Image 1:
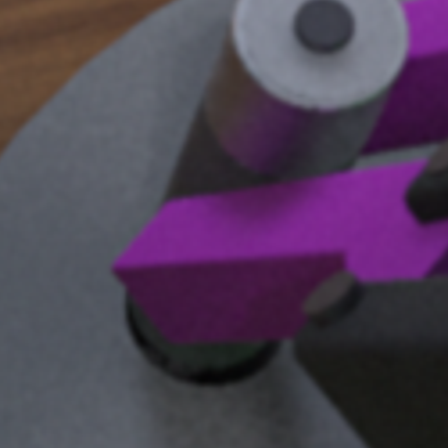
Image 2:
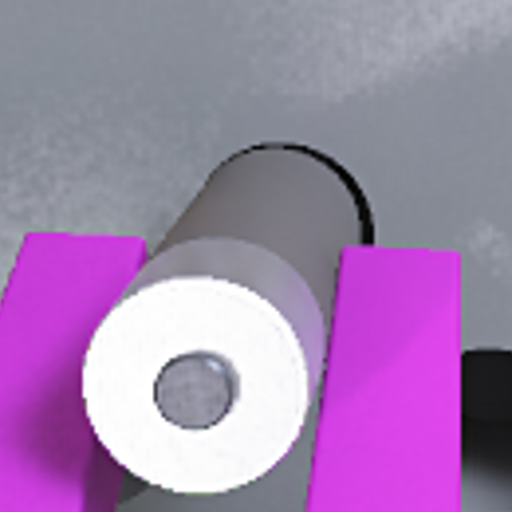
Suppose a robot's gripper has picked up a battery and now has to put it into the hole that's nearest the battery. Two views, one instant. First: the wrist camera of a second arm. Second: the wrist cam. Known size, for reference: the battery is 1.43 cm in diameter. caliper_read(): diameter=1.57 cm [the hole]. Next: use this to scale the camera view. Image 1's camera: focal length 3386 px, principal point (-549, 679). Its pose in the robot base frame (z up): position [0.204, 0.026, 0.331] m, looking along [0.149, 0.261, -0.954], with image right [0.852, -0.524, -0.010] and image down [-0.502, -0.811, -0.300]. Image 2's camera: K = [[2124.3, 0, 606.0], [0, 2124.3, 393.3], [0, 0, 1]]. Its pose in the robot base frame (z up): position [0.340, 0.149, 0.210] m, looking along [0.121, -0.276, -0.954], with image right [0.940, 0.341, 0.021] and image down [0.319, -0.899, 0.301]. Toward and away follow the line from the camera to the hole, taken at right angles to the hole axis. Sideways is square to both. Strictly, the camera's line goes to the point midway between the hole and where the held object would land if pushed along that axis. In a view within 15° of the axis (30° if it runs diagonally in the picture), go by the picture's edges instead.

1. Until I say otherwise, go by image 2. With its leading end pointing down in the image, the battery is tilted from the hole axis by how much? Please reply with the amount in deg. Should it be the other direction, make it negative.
1.6
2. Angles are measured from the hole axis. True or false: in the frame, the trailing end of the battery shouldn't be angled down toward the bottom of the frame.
False
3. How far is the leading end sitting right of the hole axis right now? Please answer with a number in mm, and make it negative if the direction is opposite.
-0.2
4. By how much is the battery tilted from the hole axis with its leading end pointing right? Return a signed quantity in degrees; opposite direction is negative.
-1.4
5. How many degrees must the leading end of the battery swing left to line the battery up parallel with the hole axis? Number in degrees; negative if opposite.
-1.4
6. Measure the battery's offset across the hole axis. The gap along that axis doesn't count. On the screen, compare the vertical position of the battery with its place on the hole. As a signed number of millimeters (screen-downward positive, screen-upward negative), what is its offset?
-0.6 mm
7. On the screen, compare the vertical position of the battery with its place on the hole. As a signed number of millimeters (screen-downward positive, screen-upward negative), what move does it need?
+0.6 mm
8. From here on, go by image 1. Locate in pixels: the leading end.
(203, 300)
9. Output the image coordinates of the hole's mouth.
(206, 310)
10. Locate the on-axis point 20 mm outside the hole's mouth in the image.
(251, 221)
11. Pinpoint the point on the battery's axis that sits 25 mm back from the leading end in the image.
(258, 175)
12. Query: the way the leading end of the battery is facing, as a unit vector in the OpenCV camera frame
[0.02, 0.34, 0.94]
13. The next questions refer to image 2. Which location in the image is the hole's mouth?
(283, 232)
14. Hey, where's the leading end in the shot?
(277, 230)
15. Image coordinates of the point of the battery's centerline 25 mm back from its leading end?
(242, 297)
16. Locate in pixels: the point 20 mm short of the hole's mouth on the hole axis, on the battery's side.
(251, 291)
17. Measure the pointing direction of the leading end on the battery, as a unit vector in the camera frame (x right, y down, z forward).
[-0.05, -0.27, 0.96]
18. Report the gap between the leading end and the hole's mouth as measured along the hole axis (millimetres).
2.0 mm
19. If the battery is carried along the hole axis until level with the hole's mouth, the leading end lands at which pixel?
(280, 225)
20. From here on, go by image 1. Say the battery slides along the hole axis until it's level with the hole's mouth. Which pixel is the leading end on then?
(199, 308)
